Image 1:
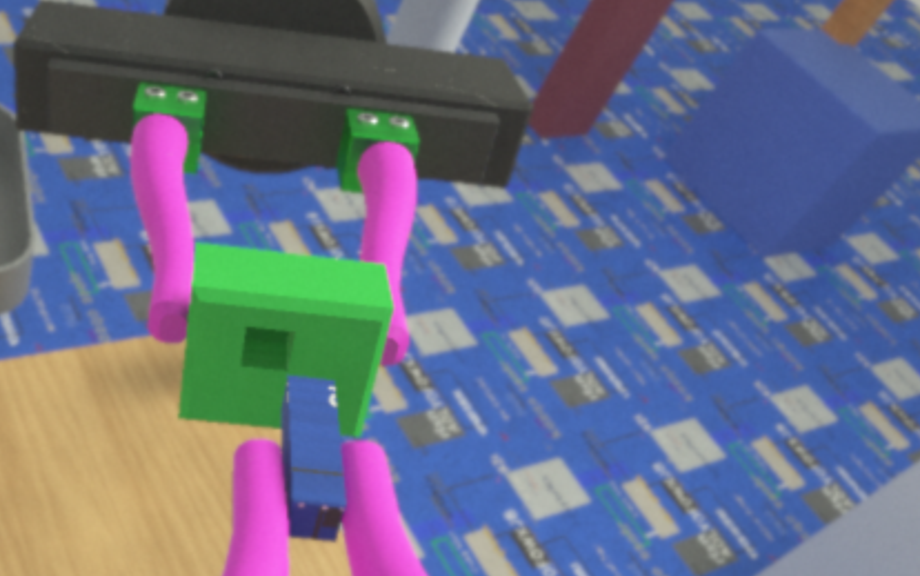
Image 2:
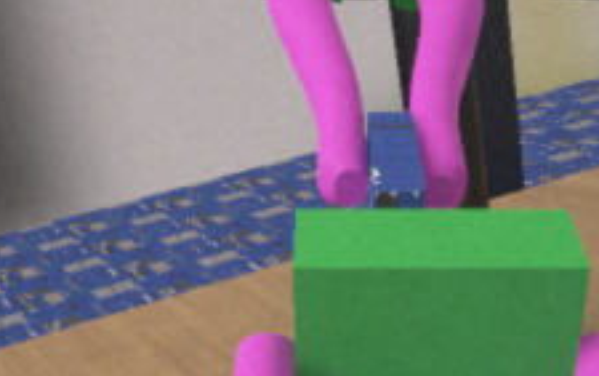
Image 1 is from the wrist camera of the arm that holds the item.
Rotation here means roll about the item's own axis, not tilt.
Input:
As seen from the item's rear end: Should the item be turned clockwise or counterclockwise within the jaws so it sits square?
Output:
Counterclockwise
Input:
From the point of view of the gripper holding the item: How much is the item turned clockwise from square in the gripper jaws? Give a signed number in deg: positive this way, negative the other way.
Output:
5.9
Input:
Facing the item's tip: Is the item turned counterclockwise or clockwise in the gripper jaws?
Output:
Counterclockwise
